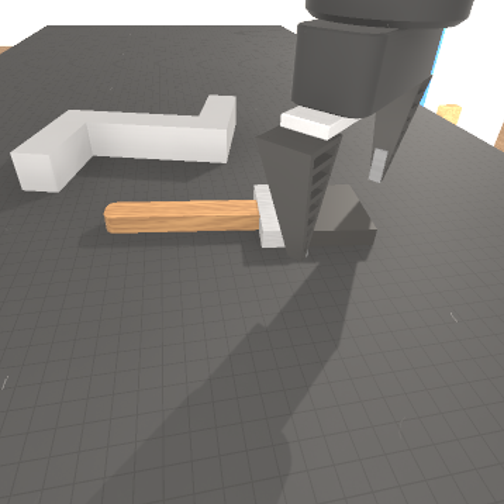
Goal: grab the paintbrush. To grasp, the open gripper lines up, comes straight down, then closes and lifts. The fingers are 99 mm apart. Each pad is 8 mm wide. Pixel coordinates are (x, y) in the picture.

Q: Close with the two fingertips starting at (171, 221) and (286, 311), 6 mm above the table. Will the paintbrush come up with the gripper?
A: No
